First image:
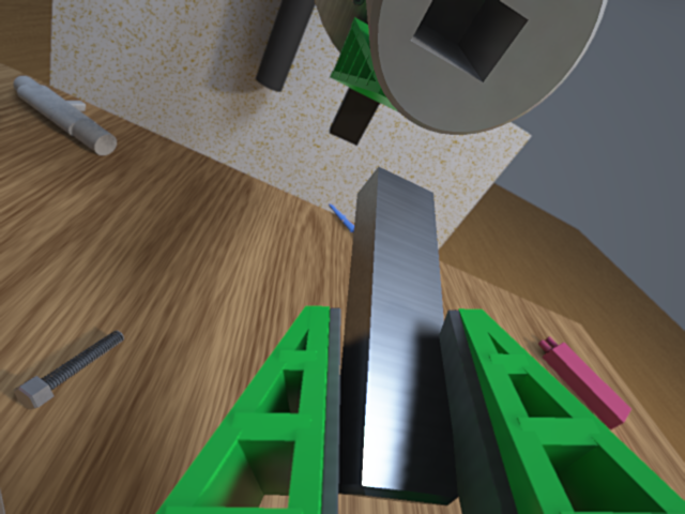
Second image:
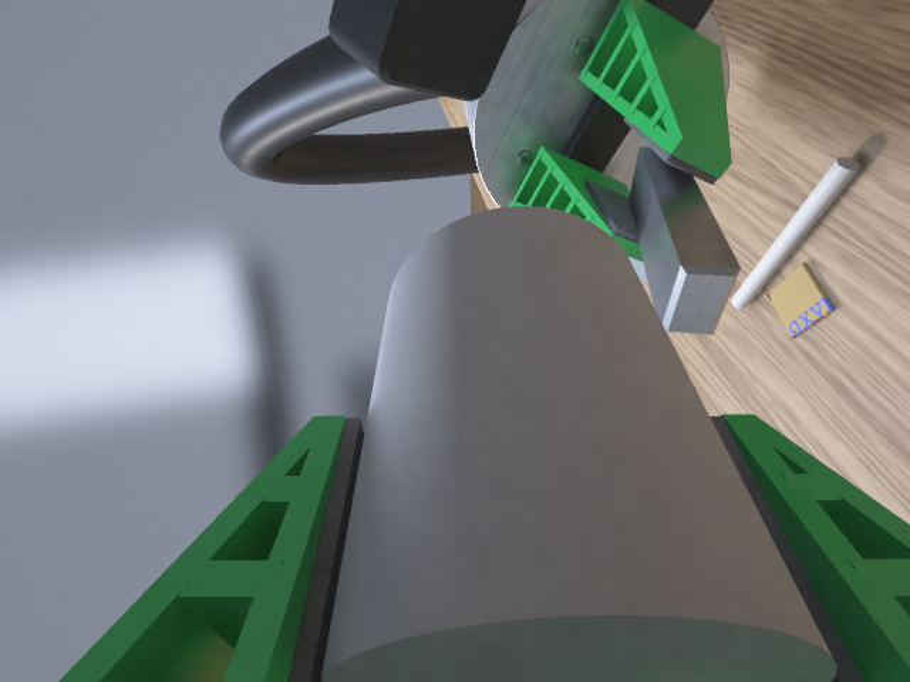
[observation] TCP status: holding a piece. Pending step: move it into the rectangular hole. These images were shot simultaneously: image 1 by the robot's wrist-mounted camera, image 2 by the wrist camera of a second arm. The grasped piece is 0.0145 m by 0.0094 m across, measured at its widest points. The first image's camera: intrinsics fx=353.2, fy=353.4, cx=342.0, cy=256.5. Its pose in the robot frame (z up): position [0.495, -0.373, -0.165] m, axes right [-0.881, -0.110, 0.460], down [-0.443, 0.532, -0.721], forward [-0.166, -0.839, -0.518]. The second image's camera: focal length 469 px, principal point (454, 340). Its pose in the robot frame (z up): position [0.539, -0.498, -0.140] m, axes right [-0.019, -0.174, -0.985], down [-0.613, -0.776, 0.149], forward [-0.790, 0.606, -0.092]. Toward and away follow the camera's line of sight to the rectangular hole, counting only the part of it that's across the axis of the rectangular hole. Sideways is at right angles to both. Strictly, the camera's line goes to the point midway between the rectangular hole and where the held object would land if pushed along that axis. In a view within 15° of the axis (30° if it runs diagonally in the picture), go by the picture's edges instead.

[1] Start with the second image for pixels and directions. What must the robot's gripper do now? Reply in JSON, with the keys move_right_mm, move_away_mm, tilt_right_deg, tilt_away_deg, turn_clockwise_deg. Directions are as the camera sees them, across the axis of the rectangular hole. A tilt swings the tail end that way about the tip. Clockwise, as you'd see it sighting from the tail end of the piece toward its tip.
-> {"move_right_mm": -26.3, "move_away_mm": -18.7, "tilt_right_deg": -8, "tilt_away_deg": -5, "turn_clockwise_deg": -2}
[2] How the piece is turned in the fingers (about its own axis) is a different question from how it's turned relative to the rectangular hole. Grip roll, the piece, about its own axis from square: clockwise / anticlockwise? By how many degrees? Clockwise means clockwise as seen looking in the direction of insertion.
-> clockwise, 26°
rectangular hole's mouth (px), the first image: (468, 30)
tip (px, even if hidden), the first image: (394, 189)
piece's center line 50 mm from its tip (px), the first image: (392, 427)
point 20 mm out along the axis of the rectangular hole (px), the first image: (500, 70)
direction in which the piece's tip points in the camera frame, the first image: [0.09, -0.81, 0.57]
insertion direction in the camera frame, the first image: [0.03, -0.72, 0.70]
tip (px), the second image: (699, 305)
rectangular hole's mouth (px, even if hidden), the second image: (519, 303)
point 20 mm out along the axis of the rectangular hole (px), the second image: (509, 240)
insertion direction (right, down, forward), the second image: [0.00, 0.67, -0.74]
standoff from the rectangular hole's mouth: 4 mm
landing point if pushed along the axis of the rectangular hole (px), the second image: (709, 321)
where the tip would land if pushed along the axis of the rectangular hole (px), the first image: (393, 179)
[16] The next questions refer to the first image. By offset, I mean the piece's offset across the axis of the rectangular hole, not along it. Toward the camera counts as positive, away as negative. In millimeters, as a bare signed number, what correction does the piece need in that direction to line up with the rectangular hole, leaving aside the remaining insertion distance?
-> 24
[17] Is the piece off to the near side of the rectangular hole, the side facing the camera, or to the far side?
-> far
